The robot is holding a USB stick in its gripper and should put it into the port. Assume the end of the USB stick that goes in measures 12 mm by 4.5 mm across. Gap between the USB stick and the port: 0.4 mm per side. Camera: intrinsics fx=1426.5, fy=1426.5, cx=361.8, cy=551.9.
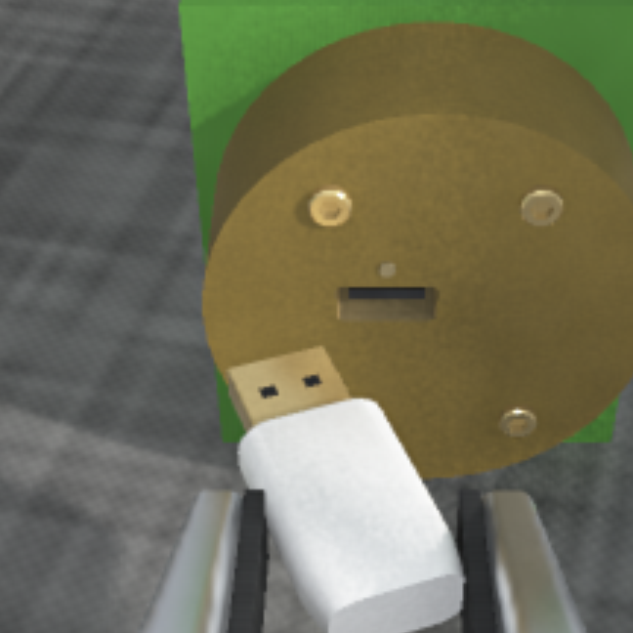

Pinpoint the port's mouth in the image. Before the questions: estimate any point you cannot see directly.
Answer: (386, 303)

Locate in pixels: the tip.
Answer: (275, 370)

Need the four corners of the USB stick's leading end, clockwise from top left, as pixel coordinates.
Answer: (226, 367), (322, 344), (323, 372), (228, 396)

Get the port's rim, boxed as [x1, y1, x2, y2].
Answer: [336, 286, 438, 320]

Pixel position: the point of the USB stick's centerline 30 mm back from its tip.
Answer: (365, 546)

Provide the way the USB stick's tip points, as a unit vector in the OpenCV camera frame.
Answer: [-0.35, -0.70, 0.62]

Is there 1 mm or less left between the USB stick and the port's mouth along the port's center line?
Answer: No

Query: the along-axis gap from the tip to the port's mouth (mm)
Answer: 14 mm

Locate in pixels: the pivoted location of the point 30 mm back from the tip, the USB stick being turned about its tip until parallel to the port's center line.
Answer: (264, 558)

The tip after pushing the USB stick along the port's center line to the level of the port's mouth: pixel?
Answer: (280, 295)

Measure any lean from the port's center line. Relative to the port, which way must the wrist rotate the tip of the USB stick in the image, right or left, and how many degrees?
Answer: Right, 21 degrees

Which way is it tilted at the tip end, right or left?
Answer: left

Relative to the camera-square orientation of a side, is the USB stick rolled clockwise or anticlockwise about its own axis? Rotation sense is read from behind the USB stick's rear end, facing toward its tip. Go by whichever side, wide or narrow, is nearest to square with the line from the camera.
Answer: Clockwise
